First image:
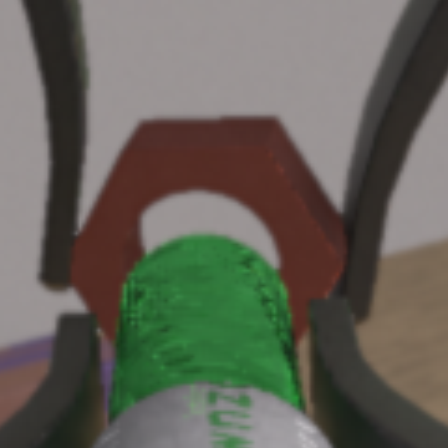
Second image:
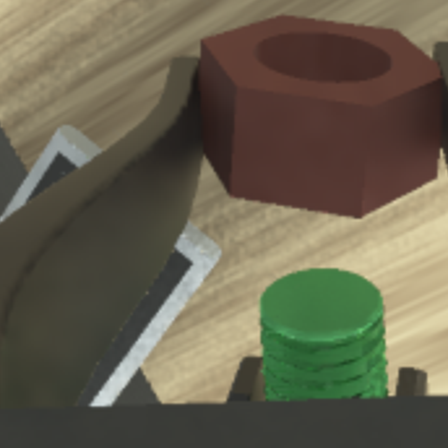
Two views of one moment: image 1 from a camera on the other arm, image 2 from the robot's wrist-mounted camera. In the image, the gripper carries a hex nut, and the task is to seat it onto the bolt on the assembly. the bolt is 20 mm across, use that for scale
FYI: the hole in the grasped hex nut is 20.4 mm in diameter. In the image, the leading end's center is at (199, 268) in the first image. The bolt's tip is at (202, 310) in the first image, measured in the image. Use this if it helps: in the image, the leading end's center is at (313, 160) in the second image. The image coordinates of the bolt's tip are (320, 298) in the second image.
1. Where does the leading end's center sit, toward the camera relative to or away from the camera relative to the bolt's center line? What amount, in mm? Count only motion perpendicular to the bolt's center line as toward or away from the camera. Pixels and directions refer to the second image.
away, 2.7 mm
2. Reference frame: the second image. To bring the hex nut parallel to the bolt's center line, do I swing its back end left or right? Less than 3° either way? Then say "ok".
left
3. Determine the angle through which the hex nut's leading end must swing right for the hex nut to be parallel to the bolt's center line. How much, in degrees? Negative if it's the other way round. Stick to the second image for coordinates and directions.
8
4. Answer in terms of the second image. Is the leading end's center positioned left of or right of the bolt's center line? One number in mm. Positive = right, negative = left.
0.3
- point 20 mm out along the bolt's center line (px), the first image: (200, 254)
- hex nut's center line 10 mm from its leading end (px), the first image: (208, 245)
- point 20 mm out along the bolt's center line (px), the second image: (312, 181)
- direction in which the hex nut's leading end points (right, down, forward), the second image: [-0.06, 0.95, 0.31]
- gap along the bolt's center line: 22.1 mm
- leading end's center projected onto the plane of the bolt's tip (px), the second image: (321, 289)
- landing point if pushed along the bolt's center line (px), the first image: (202, 331)
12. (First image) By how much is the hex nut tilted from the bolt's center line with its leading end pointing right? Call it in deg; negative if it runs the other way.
-8
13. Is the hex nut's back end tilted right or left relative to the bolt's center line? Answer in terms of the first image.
right
